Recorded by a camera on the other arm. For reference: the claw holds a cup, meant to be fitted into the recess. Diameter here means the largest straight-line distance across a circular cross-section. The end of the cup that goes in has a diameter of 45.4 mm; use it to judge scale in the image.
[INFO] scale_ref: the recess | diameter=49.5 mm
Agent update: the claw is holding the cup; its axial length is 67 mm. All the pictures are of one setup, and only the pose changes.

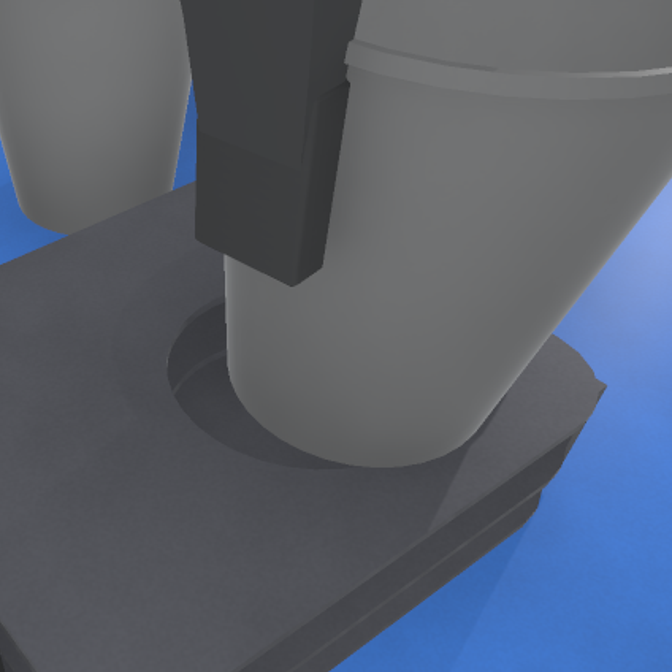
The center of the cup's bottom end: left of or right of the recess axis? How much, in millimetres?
right, 9.0 mm
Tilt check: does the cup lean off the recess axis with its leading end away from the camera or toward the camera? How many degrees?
away, 1°
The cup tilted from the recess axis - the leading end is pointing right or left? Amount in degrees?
left, 2°
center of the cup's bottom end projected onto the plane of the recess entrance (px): x=354, y=373
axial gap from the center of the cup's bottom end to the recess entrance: 1.1 mm

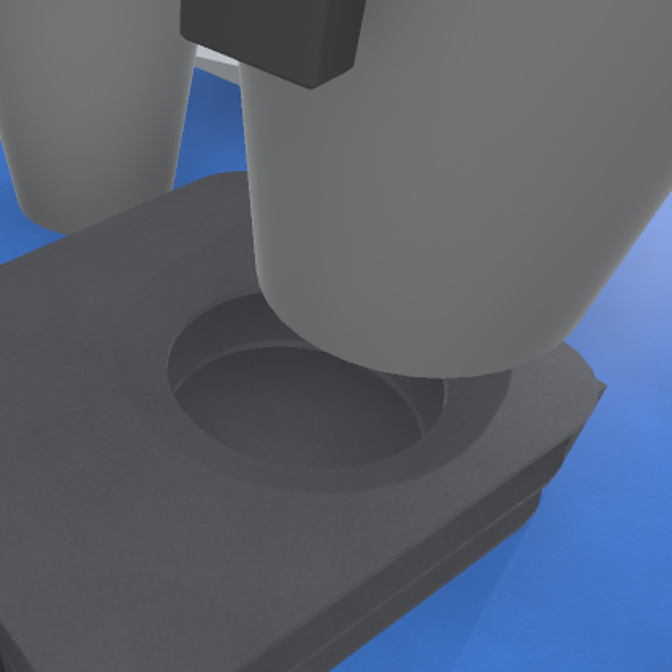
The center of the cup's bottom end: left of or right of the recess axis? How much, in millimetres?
right, 13.2 mm
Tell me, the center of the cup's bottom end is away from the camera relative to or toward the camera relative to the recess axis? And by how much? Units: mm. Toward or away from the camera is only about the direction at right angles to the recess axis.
toward, 7.9 mm
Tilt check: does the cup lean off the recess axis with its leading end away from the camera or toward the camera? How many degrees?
away, 3°
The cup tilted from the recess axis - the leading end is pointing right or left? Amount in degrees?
right, 2°
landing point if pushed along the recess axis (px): x=373, y=411
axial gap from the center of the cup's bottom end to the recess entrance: 29.5 mm

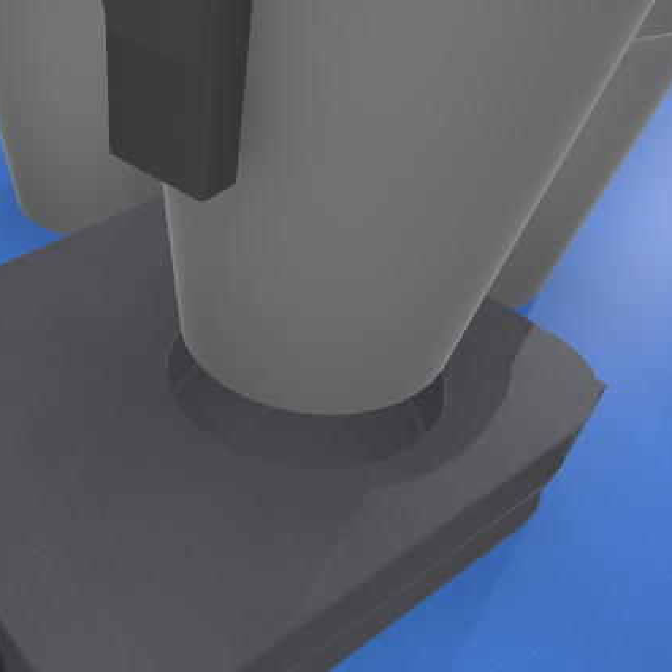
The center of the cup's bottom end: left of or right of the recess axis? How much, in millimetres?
0.0 mm
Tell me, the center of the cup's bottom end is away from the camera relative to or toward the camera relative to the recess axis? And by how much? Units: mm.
0.0 mm
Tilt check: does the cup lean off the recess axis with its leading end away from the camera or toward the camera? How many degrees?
0°
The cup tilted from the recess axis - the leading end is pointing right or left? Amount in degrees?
0°
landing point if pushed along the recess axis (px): x=303, y=366
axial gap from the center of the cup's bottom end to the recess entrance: 10.4 mm

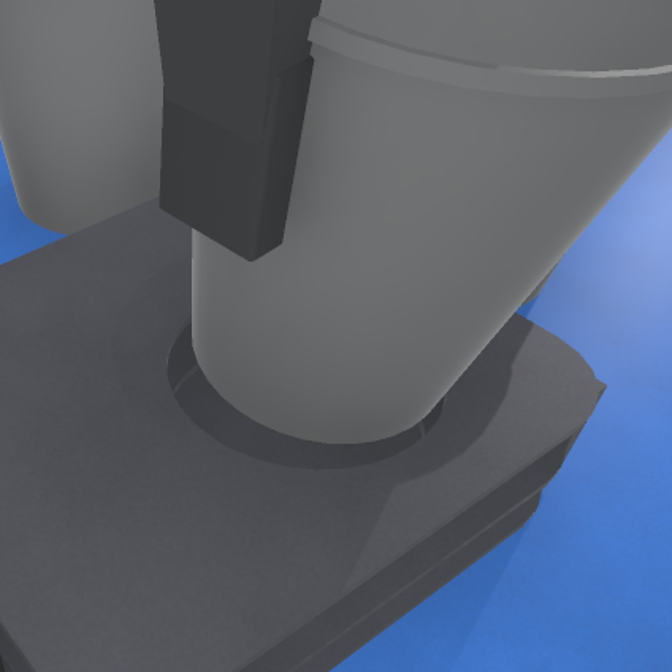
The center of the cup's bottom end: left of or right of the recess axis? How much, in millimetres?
right, 1.6 mm
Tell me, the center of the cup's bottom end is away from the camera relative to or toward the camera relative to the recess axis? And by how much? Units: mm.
away, 2.5 mm
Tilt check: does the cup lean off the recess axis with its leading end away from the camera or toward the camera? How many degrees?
away, 3°
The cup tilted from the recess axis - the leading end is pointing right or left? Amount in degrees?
left, 6°
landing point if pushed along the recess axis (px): x=314, y=358
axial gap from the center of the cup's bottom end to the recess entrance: 3.5 mm

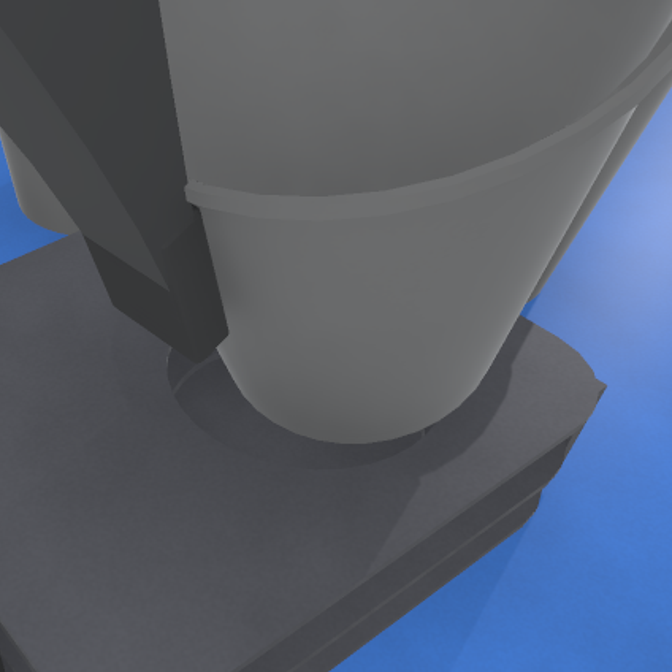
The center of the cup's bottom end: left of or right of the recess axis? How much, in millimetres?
right, 7.2 mm
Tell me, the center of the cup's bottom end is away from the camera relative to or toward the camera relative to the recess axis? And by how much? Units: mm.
away, 3.1 mm
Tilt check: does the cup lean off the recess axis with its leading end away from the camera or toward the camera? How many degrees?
away, 18°
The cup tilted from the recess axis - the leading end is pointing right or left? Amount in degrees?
right, 8°
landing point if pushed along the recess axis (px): x=346, y=361
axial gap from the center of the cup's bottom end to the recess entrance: 8.0 mm
